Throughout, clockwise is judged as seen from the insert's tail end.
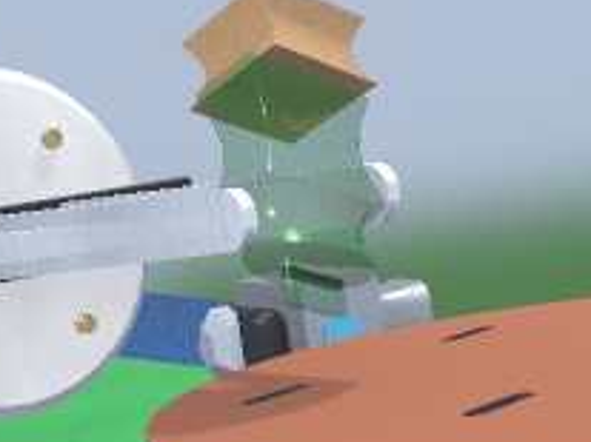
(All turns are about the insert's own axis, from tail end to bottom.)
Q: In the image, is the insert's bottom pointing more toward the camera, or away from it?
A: toward
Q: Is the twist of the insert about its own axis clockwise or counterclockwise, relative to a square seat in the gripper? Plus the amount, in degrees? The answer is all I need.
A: 13.5° counterclockwise
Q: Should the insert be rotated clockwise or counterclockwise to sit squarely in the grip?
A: clockwise
